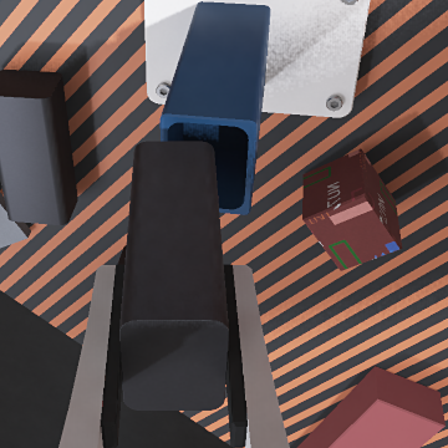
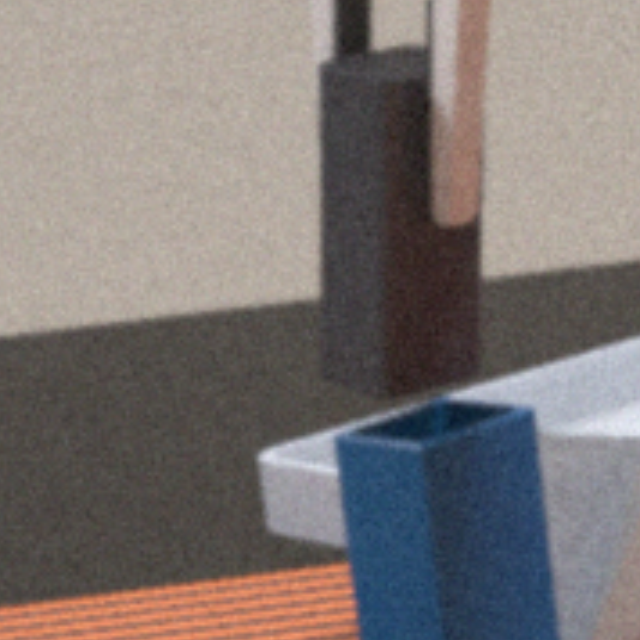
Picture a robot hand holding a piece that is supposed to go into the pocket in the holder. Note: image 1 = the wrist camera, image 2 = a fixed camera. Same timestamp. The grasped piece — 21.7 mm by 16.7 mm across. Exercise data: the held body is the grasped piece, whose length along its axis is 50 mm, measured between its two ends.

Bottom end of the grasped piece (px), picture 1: (174, 183)
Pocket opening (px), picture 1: (206, 167)
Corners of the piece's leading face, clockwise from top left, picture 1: (133, 141), (214, 141), (211, 223), (136, 223)
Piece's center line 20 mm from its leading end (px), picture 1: (174, 245)
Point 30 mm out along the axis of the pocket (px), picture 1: (187, 260)
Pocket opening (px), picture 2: (434, 420)
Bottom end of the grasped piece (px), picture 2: (400, 374)
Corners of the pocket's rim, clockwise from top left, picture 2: (342, 433), (443, 399), (524, 408), (424, 443)
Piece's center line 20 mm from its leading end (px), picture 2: (401, 251)
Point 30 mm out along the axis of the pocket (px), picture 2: (411, 230)
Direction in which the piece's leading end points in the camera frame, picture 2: [-0.04, 0.93, 0.36]
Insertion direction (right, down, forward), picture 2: [0.09, 0.96, 0.28]
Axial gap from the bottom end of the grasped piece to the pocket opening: 7 mm
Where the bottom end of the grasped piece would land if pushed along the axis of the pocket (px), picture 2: (405, 417)
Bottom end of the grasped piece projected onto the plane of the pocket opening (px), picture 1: (178, 165)
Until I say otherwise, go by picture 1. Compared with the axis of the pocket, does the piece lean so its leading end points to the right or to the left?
Left
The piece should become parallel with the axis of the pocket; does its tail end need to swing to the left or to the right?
Left
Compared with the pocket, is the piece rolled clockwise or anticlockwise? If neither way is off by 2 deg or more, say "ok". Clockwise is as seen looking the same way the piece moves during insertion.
ok
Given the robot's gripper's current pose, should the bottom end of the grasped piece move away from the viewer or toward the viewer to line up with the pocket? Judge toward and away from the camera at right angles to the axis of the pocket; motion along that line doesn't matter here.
Toward
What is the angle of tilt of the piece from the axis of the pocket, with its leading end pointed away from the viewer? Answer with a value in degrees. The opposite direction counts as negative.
2
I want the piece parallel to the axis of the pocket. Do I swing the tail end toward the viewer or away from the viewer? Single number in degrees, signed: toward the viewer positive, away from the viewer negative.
-2
